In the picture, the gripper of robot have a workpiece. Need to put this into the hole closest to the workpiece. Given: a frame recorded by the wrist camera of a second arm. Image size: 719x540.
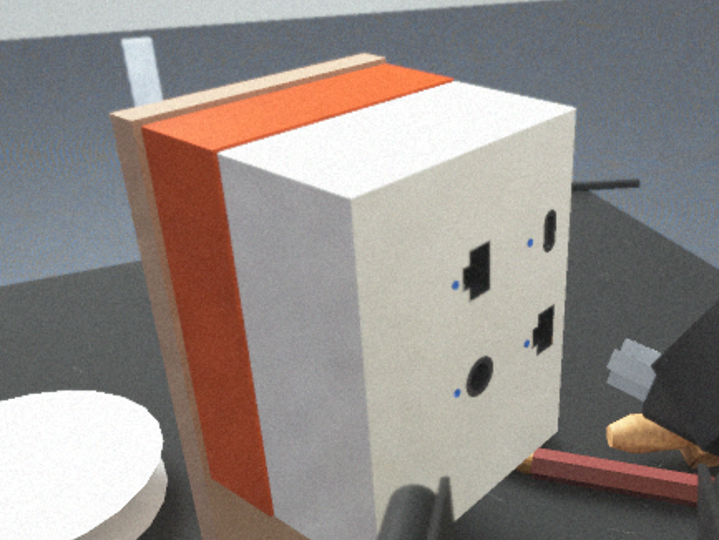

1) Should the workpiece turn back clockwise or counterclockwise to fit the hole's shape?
counterclockwise
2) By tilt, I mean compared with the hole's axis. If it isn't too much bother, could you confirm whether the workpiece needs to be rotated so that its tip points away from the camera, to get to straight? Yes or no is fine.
No
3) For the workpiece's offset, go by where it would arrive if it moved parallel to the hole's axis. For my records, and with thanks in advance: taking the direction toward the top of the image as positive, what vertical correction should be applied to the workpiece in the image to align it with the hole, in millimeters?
+0.7 mm
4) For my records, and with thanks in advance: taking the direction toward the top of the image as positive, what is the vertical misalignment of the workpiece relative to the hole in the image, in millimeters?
-0.7 mm
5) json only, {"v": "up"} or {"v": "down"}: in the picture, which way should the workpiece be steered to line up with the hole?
{"v": "up"}
